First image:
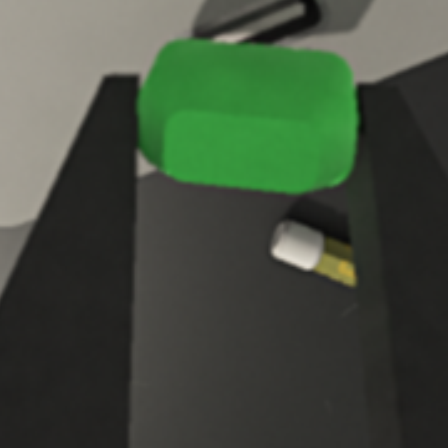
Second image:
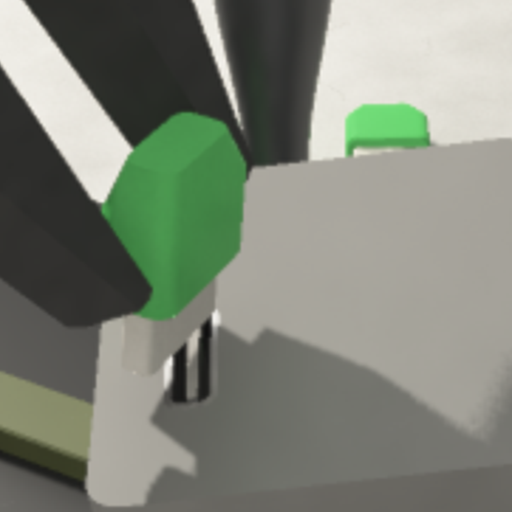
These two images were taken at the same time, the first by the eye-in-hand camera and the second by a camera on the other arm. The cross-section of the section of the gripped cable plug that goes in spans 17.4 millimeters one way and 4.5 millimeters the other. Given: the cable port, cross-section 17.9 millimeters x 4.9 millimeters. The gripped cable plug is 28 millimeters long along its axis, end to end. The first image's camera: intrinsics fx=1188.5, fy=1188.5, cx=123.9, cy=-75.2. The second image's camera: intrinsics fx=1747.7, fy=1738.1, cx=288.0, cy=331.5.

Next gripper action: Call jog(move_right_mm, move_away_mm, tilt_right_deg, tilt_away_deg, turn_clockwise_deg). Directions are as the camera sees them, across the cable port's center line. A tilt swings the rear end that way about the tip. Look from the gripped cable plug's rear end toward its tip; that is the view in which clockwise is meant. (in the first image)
jog(-0.5, -2.2, 6, 11, -27)
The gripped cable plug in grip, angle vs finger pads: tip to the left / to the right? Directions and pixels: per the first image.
right
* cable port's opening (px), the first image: x=247, y=34
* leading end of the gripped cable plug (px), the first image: x=256, y=62
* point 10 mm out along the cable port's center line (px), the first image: x=254, y=73
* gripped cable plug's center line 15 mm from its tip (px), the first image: x=249, y=105
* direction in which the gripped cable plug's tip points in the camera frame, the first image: [0.16, -0.18, 0.97]
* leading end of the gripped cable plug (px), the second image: x=169, y=338
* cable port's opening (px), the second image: x=191, y=355
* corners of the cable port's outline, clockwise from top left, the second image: x=174, y=313, x=212, y=309, x=210, y=401, x=170, y=405
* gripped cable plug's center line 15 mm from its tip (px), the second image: x=173, y=236
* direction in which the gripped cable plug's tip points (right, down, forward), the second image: [-0.08, 0.81, 0.58]
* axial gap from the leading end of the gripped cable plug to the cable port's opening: 3.2 mm
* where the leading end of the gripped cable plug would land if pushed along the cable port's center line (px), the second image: x=173, y=357
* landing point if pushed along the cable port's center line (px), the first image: x=254, y=50
